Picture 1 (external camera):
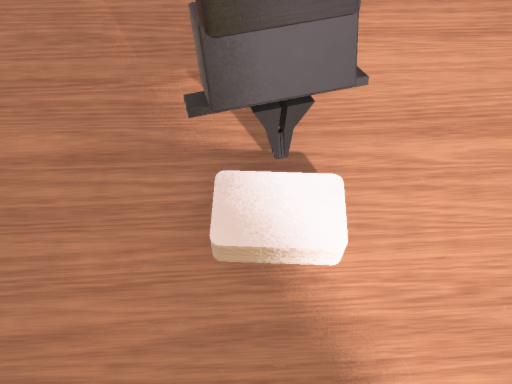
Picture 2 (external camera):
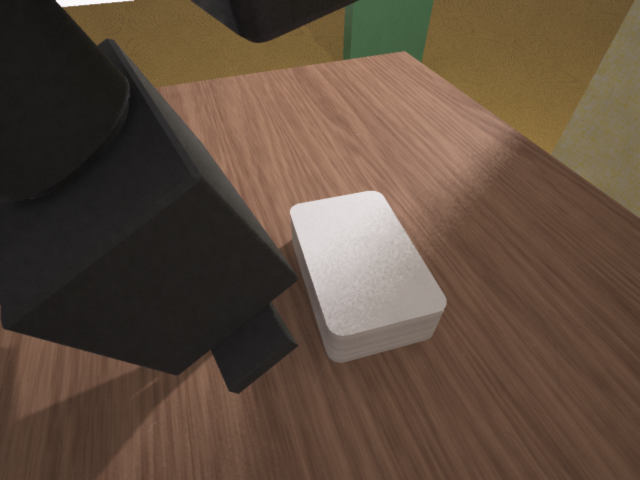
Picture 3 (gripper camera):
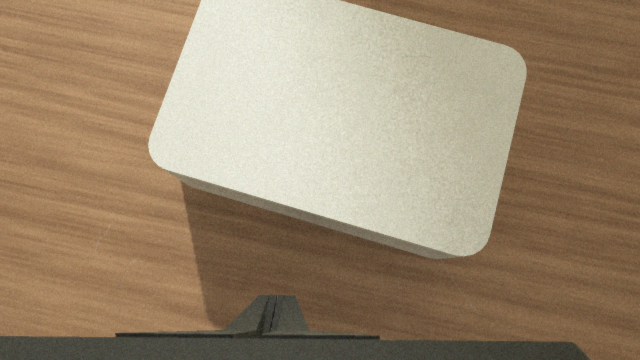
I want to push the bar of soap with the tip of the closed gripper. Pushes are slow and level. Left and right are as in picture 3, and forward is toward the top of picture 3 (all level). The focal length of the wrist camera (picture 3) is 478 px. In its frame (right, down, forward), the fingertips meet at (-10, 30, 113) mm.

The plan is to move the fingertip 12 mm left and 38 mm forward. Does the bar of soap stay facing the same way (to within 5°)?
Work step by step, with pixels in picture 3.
The push goes from (277, 306) to (233, 149).
In picture 3, it goes mostly up.
The center of mass is at (338, 121).
The push's line passes left of the center of mass.
Pushing up, left of the center of mass, turns it clockwise.
Answer: No

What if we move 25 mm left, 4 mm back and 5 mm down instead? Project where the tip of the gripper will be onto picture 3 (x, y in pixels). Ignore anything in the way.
(176, 321)

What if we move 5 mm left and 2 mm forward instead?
(255, 297)

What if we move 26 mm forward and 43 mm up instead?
(256, 156)

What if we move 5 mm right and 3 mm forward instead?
(298, 291)
